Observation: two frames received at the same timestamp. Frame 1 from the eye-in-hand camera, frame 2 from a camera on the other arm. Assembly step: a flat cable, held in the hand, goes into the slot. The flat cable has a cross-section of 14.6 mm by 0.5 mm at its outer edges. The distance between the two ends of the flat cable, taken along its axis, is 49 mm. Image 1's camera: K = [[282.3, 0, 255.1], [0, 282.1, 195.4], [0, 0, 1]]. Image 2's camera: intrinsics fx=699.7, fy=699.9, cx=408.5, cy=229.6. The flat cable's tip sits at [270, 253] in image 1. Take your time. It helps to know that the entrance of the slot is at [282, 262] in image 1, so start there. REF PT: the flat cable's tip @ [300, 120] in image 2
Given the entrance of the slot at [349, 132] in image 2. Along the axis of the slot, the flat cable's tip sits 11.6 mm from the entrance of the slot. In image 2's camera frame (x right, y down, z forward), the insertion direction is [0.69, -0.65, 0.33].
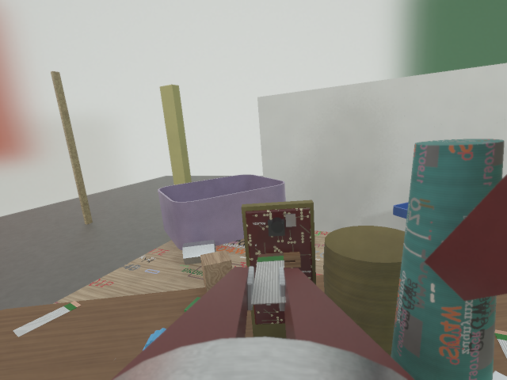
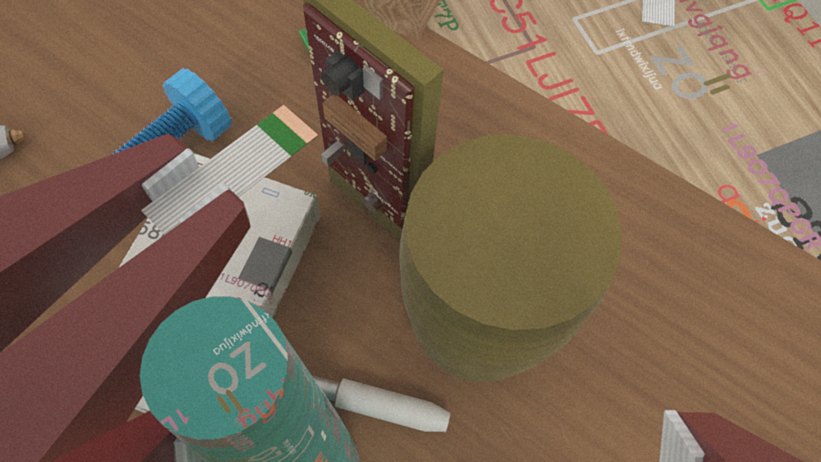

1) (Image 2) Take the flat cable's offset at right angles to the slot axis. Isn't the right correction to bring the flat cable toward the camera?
No
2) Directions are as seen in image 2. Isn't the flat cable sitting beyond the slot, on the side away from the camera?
No
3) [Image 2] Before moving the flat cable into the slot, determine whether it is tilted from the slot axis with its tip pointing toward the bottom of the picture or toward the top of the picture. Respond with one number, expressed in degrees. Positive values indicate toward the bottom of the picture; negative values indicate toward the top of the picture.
1
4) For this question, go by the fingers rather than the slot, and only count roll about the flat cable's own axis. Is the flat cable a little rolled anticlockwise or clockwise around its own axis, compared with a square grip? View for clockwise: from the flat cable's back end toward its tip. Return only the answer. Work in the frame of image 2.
anticlockwise
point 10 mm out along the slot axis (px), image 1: [283, 269]
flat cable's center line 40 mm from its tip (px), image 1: [269, 291]
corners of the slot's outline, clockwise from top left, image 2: [331, 116], [366, 146], [366, 148], [331, 118]
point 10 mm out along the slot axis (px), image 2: [324, 152]
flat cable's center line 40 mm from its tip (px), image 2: [186, 206]
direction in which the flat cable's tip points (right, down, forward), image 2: [0.70, -0.62, 0.34]
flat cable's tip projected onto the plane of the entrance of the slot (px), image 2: [330, 96]
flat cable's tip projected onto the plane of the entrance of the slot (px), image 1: [270, 245]
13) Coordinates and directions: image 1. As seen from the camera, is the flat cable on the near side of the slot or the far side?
near
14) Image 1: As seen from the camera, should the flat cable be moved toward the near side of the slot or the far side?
far
